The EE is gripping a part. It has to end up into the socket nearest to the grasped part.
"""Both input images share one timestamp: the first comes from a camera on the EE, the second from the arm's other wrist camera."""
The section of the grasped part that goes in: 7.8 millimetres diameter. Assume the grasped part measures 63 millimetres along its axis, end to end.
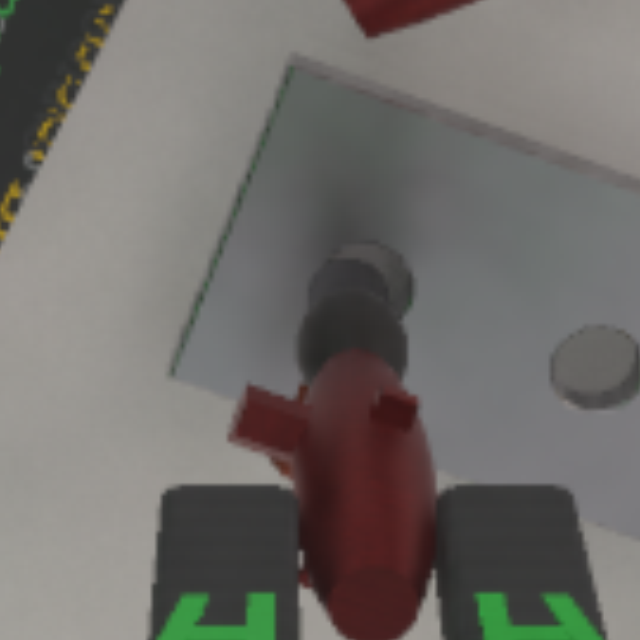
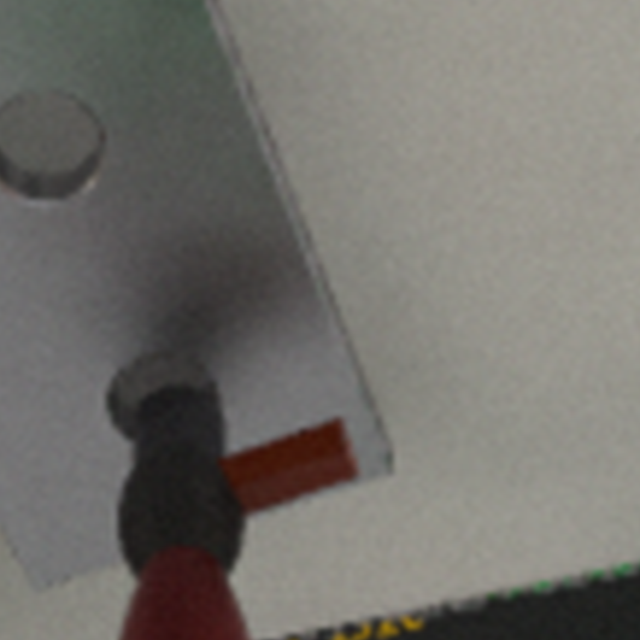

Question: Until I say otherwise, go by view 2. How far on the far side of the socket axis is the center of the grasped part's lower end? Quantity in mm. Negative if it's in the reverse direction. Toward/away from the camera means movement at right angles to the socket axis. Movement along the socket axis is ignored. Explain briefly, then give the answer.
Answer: View 2: leading end at (178, 421), socket at (162, 401)
View 1: leading end at (347, 294), socket at (365, 288)
Let g be the gap along the axis, d the offset away from view 2's camera, and s the offset to the right in view 2
s ≈ 1.3 mm
In view 2 it looks 1.7 mm out along the axis: 0.54 g + 0.84 d - 0.01 s = 1.7
In view 1 it looks 0.4 mm out along the axis: 0.35 g - 0.7 d + 0.62 s = 0.4
Solving: g = 1.3 mm, d = 1.2 mm
Final answer: +1.2
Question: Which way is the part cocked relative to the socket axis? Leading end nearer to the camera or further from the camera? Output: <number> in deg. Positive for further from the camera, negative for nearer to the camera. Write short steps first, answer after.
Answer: Leading end at (178, 421)
20 mm back along its center line: (182, 565)
If it were straight, that would be at (180, 567)
The difference has a component of 1.6 px nearer to the camera
At about 10.34 px/mm, that's 1.6 / 10.34 = 0.2 mm
Its tail end leans asin(0.2 / 20) = 1° that way, so its leading end points further from the camera
Final answer: +1
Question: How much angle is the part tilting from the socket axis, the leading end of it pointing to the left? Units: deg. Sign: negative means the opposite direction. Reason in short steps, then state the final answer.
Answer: Leading end at (178, 421)
20 mm back along its center line: (182, 565)
If it were straight, that would be at (180, 567)
The difference has a component of 2.1 px to the right
At about 12.97 px/mm, that's 2.1 / 12.97 = 0.2 mm
Its tail end leans asin(0.2 / 20) = 1° that way, so its leading end points to the left
Final answer: +1
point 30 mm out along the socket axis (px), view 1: (378, 410)
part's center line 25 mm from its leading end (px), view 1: (356, 397)
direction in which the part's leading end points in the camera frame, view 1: [0.00, -0.36, 0.93]
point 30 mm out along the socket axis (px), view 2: (163, 627)
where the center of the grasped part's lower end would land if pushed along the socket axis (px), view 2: (178, 413)
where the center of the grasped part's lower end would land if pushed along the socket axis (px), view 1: (347, 289)
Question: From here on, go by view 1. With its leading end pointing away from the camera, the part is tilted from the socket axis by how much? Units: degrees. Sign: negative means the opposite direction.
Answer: -1
